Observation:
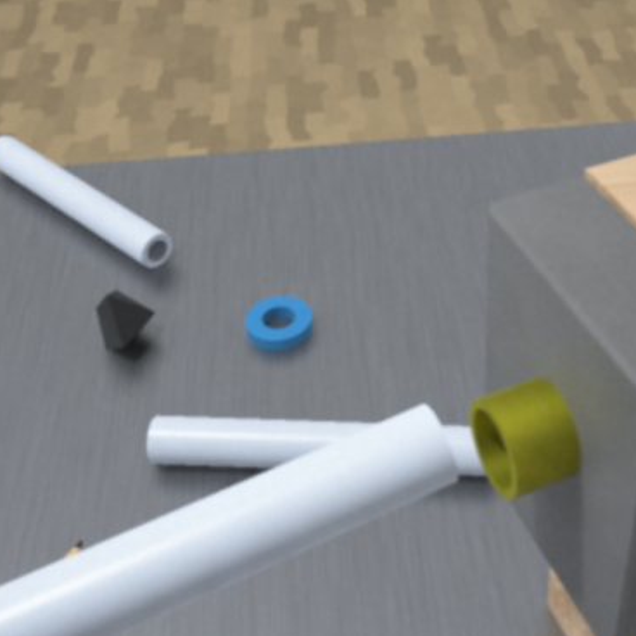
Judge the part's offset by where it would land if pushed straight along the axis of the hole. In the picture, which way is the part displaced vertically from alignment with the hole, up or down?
Up
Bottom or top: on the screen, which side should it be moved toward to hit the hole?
bottom
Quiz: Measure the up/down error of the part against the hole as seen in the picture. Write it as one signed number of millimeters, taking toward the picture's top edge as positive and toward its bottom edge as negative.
+4 mm
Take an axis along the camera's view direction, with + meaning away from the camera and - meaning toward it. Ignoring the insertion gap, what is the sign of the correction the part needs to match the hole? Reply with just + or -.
+
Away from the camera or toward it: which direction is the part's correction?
Away from the camera.
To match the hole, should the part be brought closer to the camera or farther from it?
Farther
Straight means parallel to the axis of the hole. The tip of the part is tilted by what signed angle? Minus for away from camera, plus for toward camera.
+4°
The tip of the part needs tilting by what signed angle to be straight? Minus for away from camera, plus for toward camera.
-4°
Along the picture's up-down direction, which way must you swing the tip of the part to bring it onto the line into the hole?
Downward
